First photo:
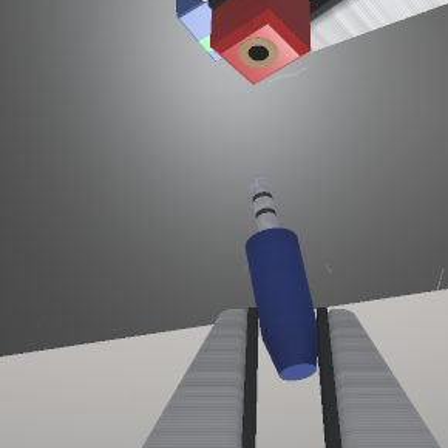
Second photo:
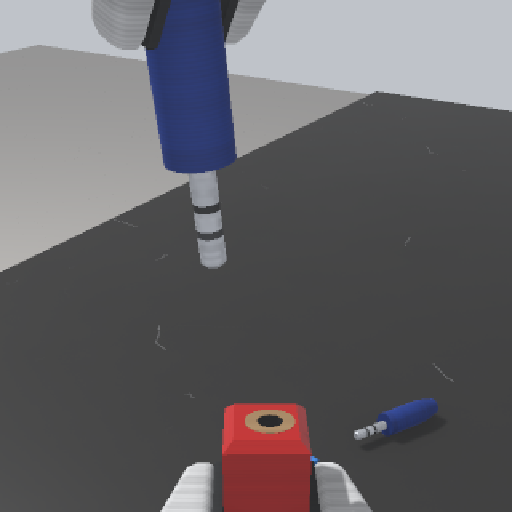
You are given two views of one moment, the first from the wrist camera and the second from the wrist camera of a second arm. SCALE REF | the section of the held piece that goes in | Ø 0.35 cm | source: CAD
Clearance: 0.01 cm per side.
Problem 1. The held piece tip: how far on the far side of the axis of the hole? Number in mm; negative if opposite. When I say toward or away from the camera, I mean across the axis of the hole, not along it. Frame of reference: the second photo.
6.3
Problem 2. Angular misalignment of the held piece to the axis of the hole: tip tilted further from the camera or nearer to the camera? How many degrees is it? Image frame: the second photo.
8 degrees further
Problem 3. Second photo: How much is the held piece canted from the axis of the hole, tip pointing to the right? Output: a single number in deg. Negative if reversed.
5
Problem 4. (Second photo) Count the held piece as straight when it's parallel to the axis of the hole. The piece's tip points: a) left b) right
b
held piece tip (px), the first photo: (258, 179)
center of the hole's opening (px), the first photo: (258, 53)
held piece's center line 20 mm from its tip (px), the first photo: (277, 273)
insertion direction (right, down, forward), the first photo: [-0.02, -0.88, 0.47]
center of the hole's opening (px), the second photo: (269, 421)
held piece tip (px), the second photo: (214, 264)
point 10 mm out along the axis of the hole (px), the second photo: (270, 356)
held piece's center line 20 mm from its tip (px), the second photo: (193, 110)
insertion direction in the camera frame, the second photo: [-0.01, 0.87, 0.50]
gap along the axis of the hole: 20.9 mm
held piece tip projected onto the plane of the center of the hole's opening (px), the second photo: (217, 401)
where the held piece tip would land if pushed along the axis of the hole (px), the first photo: (259, 92)
